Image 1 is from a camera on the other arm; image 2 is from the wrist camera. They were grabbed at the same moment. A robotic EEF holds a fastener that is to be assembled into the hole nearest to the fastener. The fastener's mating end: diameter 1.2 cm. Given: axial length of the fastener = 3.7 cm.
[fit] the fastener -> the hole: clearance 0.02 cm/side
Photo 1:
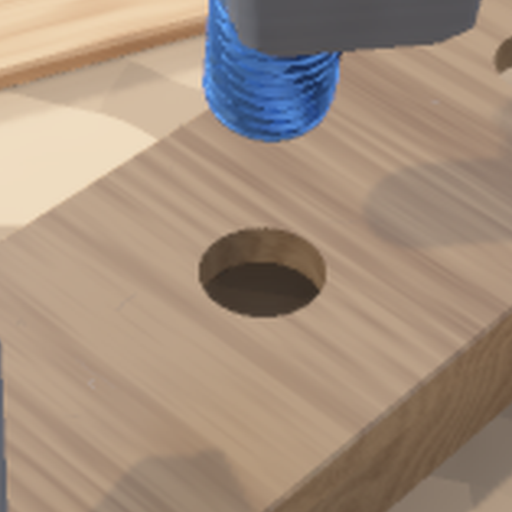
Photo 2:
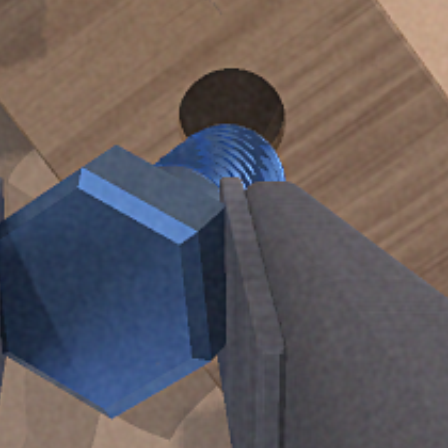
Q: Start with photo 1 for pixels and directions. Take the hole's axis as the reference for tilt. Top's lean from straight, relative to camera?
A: 18° toward the camera.
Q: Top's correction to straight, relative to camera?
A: 18° away from the camera.
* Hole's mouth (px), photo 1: [262, 271]
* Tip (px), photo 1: [268, 89]
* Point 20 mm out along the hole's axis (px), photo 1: [267, 115]
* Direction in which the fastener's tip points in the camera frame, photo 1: [-0.11, 0.50, 0.86]
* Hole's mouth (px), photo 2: [231, 121]
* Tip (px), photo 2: [231, 178]
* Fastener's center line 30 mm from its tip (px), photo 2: [124, 271]
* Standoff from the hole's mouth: 23.1 mm
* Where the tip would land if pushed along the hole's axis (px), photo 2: [231, 121]
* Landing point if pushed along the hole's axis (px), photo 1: [263, 271]
